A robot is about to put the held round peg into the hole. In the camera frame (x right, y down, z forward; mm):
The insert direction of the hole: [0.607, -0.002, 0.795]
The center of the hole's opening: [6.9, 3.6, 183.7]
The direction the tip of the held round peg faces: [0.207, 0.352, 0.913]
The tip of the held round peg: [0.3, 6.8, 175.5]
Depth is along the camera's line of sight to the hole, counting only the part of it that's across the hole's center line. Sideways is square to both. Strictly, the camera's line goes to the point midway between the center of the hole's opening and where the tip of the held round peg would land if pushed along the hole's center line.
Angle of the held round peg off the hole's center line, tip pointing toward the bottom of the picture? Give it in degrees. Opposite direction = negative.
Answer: +19
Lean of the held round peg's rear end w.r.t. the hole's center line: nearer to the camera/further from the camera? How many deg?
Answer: Nearer, 26°
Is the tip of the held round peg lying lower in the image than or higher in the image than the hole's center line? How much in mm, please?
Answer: Lower, 3.2 mm
